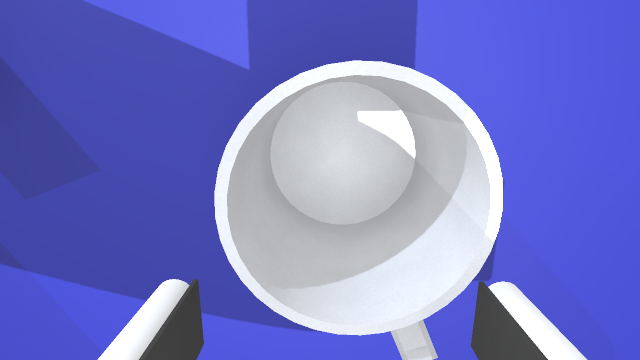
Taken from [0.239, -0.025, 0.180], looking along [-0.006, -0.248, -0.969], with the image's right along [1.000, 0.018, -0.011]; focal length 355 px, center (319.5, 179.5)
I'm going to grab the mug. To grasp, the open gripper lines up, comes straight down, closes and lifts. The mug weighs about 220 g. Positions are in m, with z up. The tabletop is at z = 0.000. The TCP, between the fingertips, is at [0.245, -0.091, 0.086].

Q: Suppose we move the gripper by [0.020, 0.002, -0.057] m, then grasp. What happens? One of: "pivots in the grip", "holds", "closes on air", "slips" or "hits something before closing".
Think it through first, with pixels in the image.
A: Open fingertips: [285, 234] and [466, 235]
Their height above the table: 0.028 m
Way in: a finger hits the mug at [264, 301].
Answer: hits something before closing

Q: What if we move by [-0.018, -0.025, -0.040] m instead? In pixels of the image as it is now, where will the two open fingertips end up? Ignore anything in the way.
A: [194, 305] and [386, 307]

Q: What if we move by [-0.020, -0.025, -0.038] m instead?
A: [189, 306] and [384, 308]

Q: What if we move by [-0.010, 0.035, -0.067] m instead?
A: [223, 157] and [402, 158]

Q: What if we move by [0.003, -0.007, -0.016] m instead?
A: [227, 301] and [463, 303]
